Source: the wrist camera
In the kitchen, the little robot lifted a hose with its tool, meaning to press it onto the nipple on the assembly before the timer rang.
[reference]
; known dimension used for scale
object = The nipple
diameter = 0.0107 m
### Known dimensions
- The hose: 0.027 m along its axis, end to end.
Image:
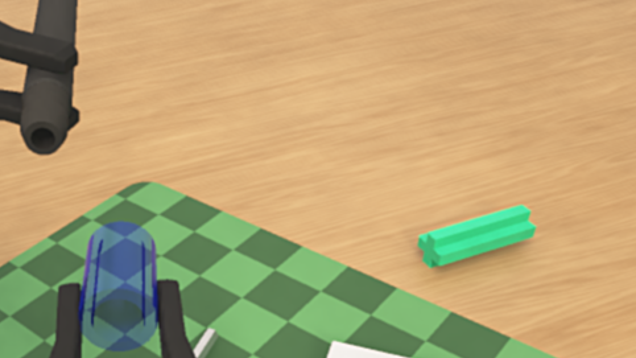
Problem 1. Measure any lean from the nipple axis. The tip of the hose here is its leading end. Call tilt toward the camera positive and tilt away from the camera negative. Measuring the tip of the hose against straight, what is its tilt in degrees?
-5°
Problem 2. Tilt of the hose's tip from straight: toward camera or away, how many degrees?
Away, 5°
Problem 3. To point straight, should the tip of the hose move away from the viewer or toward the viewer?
toward
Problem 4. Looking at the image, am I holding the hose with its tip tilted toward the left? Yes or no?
No
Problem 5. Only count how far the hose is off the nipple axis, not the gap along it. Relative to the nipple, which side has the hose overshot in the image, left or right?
Right
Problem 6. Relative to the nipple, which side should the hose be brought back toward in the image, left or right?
Left
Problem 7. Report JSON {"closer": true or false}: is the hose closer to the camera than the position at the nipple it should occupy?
{"closer": false}
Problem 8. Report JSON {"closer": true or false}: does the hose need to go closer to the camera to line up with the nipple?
{"closer": true}
